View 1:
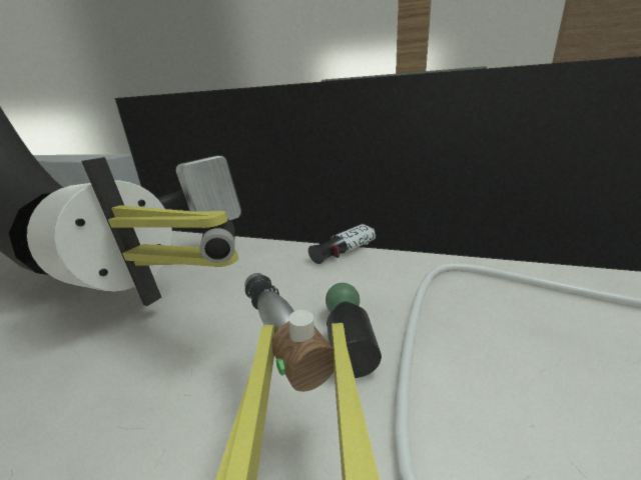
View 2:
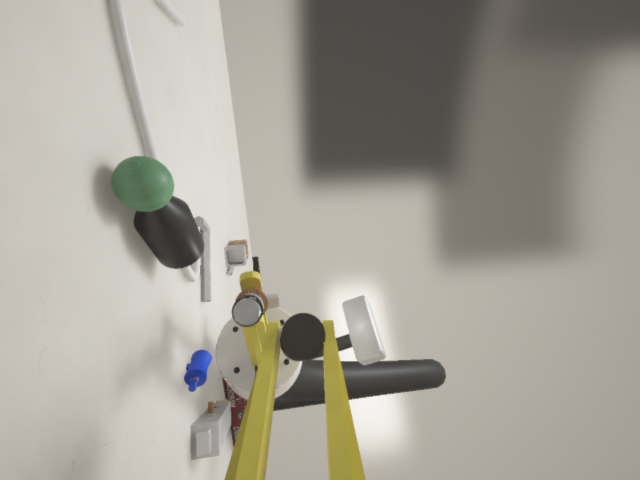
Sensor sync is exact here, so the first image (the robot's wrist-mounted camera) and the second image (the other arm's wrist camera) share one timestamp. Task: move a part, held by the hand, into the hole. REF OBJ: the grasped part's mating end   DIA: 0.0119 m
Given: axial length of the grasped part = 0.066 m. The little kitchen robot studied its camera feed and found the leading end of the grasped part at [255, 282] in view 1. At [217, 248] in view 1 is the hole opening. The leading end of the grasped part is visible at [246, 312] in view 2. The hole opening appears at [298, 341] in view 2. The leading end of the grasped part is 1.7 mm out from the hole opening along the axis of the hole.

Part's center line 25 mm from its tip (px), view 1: [272, 307]
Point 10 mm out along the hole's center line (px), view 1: [216, 258]
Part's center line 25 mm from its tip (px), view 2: [249, 307]
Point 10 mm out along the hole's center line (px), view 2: [297, 343]
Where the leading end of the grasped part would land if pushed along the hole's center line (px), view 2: [246, 311]
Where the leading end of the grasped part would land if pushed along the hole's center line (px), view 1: [254, 280]
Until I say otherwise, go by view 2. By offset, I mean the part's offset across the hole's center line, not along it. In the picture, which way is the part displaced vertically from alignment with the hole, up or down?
Up
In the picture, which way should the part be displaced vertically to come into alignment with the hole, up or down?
Down
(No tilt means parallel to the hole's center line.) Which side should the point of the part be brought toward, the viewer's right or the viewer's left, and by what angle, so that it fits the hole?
The viewer's left, 3°
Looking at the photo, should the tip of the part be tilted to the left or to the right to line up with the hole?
To the left.
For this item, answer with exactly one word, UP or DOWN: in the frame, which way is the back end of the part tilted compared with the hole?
UP
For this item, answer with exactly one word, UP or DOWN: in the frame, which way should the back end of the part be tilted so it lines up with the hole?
DOWN
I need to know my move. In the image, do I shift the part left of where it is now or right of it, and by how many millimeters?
Right of it, 24 mm
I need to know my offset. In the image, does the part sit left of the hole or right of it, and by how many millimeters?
Left of it, 24 mm
